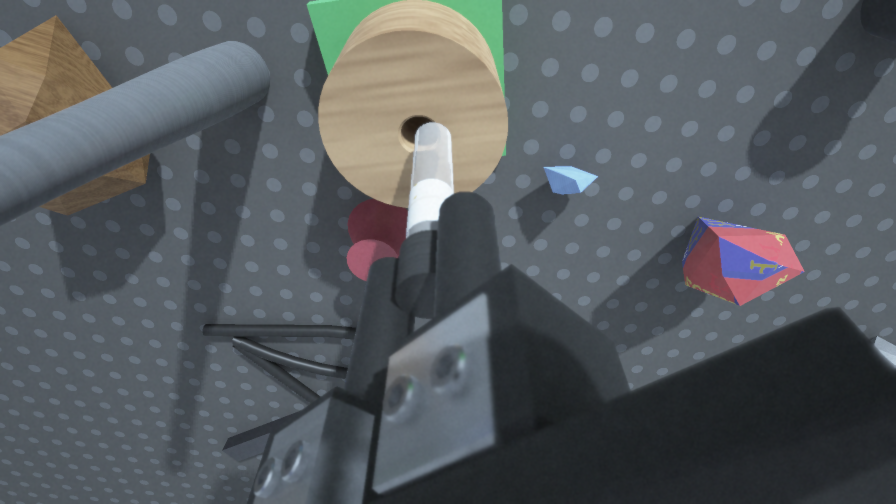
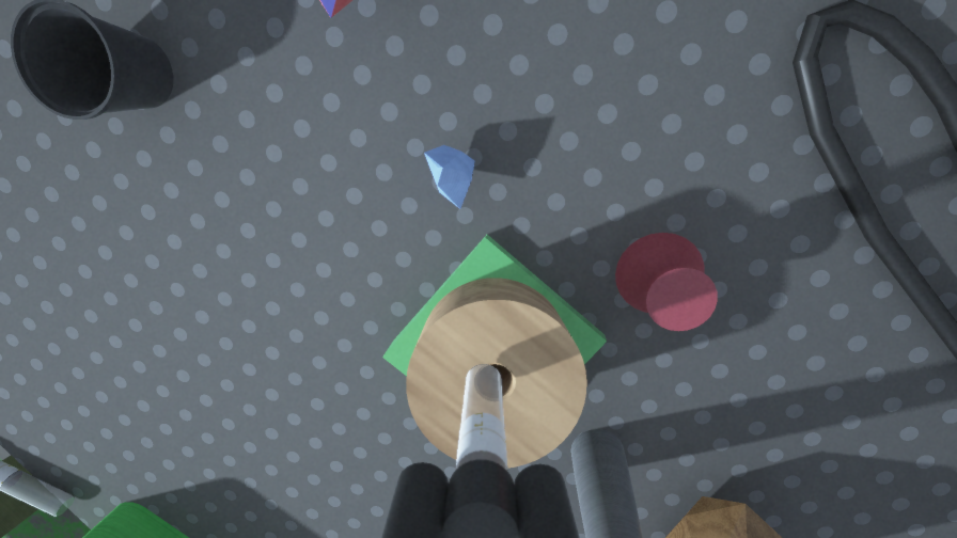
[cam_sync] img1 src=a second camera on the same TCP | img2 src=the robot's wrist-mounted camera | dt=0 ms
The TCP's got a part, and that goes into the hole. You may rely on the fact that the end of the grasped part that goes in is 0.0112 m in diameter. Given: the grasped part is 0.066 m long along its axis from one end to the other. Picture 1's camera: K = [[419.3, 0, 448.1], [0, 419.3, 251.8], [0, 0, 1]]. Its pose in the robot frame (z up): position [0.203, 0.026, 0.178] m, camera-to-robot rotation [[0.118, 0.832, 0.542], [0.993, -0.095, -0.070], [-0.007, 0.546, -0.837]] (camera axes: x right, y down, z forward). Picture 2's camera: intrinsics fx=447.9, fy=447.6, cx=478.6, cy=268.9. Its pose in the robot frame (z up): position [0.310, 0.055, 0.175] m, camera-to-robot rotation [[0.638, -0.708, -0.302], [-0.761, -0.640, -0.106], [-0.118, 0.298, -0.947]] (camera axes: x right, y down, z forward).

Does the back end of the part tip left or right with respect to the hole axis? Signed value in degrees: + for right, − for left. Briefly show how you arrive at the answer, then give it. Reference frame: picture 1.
Tip at (433, 138)
50 mm back along its center line: (430, 243)
If it were straight, that would be at (429, 244)
The difference has a component of 1.0 px right
At about 4.5 px/mm, that's 1.0 / 4.5 = 0.2 mm
Its back end leans asin(0.2 / 50) = 0° that way
=> 0
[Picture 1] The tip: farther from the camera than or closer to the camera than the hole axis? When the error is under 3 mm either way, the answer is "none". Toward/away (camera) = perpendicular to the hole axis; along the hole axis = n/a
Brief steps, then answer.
Picture 1: tip at (433, 138), hole at (419, 135)
Picture 2: tip at (483, 379), hole at (494, 382)
Let g be the gap along the axis, d the offset away from picture 1's camera, and s the offset to the right in picture 1
s ≈ 4.4 mm
In picture 1 it looks 0.4 mm out along the axis: 0.46 g + 0.89 d - 0.03 s = 0.4
In picture 2 it looks -1.1 mm out along the axis: 0.41 g - 0.52 d - 0.75 s = -1.1
Solving: g = 3.7 mm, d = -1.3 mm
=> none
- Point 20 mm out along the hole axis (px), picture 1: (416, 168)
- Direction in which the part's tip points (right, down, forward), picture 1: [-0.02, -0.67, 0.74]
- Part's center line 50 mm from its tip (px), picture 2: (481, 479)
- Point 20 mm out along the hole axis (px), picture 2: (496, 412)
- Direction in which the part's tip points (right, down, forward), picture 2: [0.02, -0.18, 0.98]
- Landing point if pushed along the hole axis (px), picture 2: (483, 374)
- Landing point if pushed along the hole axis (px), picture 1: (433, 132)
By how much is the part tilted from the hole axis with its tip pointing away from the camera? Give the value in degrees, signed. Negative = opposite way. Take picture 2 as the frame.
0
